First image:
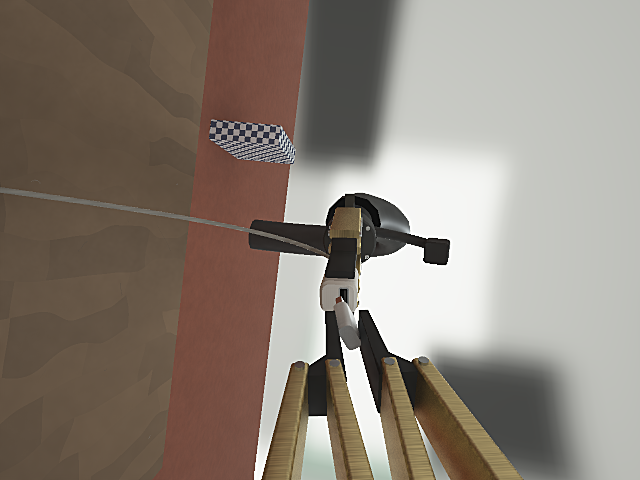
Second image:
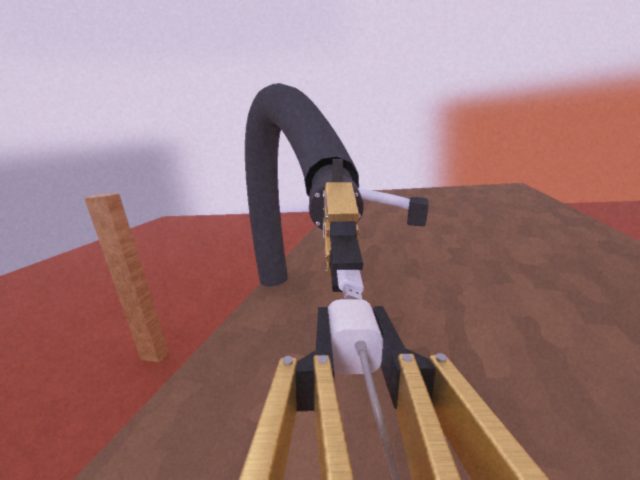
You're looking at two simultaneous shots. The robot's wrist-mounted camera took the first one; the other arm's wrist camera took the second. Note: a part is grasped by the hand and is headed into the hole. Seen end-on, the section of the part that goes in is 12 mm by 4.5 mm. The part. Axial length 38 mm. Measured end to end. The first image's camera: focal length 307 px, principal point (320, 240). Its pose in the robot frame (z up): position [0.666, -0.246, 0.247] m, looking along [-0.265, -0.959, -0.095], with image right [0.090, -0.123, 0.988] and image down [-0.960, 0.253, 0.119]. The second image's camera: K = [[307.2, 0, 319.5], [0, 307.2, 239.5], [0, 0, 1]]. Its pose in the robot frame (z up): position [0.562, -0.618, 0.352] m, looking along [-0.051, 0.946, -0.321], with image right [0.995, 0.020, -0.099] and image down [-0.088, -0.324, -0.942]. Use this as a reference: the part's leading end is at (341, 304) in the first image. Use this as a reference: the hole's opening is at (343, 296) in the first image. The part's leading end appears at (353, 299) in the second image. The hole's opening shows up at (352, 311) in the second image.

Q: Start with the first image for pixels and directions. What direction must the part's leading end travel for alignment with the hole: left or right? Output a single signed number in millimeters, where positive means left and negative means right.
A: -0.4
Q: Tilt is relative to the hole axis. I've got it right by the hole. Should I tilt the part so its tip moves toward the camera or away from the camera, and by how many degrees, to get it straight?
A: Tip toward the camera, 2.0°
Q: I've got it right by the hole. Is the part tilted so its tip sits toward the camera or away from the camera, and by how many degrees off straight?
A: Tip away from the camera, 2.0°
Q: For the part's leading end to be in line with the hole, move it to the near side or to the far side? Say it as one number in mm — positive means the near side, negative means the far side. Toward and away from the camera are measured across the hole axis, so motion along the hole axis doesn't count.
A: -2.7
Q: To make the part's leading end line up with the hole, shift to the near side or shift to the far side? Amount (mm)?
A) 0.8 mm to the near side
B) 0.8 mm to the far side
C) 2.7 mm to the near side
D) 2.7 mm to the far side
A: D
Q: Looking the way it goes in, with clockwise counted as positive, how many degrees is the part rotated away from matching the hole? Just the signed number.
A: -27.2
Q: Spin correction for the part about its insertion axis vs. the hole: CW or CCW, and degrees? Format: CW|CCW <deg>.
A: CW 27.2
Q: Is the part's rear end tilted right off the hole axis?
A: yes
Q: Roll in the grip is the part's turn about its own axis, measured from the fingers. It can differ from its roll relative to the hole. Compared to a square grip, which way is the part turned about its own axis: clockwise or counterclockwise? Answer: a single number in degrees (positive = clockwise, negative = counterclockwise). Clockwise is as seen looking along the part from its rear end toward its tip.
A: -27.6
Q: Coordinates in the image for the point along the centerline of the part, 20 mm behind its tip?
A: (345, 320)
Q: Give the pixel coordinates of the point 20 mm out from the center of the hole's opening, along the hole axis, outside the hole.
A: (341, 311)
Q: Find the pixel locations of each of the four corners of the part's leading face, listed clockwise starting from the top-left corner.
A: (334, 298), (340, 295), (348, 309), (342, 312)
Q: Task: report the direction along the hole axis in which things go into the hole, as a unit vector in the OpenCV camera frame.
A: [0.15, -0.30, 0.94]
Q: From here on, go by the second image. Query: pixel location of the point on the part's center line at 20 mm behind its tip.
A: (350, 281)
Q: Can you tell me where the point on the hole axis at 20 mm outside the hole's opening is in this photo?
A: (348, 296)
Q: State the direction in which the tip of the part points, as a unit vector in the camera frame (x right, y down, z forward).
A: [0.02, 0.48, -0.88]
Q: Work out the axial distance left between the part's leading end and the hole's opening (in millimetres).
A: 15.7
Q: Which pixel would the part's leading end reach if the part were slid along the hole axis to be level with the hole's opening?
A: (356, 311)
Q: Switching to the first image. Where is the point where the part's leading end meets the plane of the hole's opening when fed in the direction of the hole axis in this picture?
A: (343, 293)
